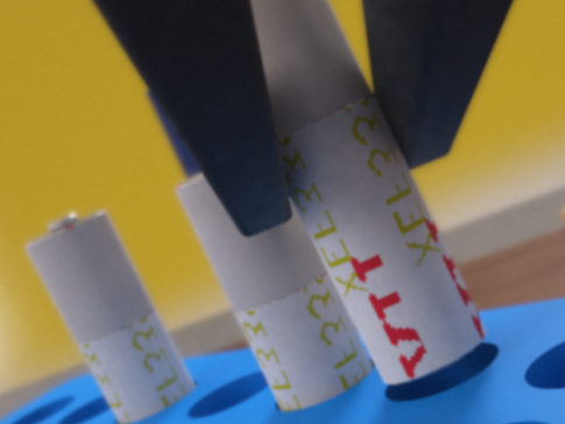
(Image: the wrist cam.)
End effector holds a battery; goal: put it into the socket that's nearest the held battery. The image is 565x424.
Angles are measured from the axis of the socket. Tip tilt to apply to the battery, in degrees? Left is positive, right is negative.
+3°
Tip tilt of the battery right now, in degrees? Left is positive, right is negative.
-3°
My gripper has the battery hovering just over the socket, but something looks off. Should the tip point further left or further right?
Further left.
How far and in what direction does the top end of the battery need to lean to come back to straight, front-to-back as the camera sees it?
5° toward the camera
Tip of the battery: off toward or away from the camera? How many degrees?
Toward, 5°
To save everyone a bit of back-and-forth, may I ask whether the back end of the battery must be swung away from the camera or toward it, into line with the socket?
Toward
